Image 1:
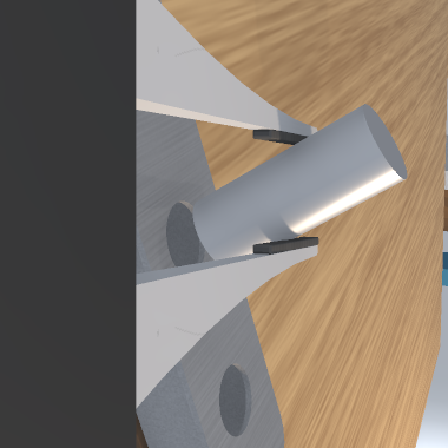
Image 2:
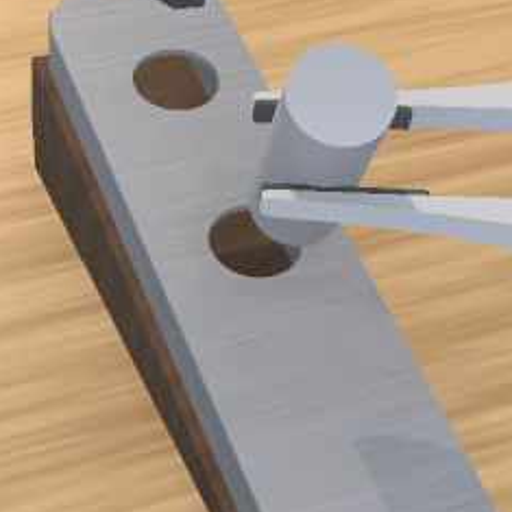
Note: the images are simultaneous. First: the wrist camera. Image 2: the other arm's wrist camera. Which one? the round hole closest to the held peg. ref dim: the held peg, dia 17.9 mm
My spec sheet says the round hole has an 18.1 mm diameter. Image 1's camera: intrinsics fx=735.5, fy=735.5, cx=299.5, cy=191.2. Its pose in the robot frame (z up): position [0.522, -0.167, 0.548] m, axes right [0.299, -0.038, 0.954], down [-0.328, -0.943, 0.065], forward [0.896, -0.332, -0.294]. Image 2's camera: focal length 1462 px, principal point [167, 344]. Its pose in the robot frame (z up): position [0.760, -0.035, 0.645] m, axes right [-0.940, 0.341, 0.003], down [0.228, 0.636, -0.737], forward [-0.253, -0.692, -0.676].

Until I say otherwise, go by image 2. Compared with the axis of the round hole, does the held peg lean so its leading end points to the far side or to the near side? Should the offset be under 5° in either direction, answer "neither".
far side
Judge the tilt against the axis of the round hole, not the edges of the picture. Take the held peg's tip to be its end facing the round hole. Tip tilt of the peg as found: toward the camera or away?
As found, the tip is tilted 19° away from the camera.
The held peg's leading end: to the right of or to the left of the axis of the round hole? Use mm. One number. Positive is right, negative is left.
6
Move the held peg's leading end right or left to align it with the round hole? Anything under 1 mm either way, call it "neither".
left
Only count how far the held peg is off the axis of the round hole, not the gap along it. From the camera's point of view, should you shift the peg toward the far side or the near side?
The near side
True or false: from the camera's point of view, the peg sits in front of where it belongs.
False
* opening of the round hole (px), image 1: [186, 238]
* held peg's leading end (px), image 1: [217, 234]
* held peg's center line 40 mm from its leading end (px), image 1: [368, 150]
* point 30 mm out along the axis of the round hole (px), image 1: [301, 222]
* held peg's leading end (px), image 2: [295, 200]
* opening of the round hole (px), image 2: [255, 240]
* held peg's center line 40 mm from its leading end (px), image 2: [336, 106]
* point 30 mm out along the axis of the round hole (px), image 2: [276, 130]
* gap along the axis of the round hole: 12 mm
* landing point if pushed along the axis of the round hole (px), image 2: [286, 241]
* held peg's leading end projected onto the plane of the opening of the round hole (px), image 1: [173, 240]
